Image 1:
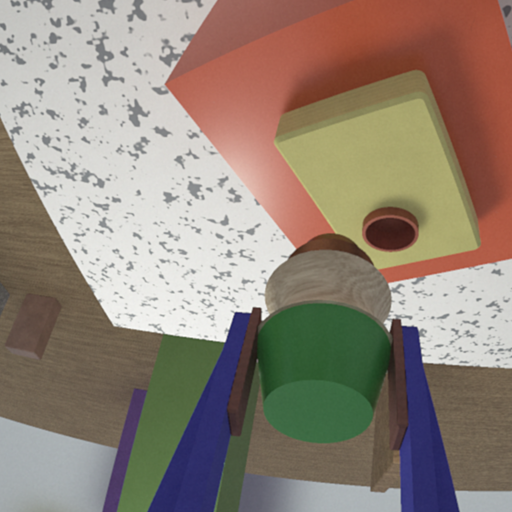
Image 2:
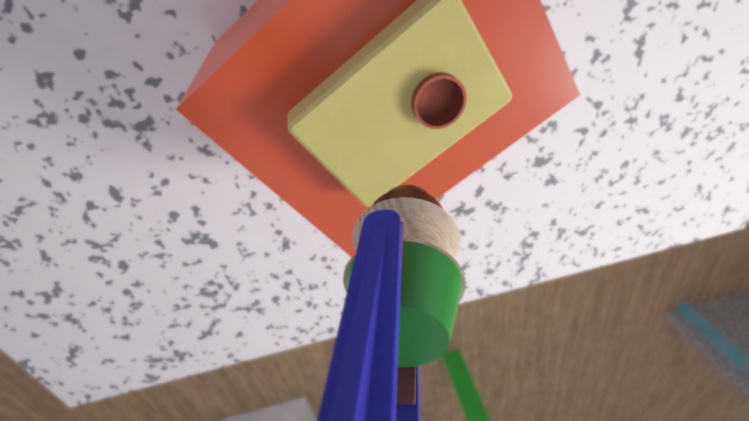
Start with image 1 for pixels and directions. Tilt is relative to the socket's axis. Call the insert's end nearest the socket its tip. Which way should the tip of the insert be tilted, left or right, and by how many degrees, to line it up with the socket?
Right, 2 degrees
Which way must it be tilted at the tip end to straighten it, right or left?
right
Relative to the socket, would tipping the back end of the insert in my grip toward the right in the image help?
No
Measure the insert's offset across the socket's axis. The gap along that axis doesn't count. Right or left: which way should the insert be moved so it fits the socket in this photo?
right
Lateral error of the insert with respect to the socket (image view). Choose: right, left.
Left
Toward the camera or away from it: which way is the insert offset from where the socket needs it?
Toward
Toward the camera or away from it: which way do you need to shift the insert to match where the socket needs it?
Away
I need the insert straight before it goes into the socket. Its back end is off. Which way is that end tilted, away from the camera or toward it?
Toward the camera.
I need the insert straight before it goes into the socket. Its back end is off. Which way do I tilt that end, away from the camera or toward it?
Away from the camera.
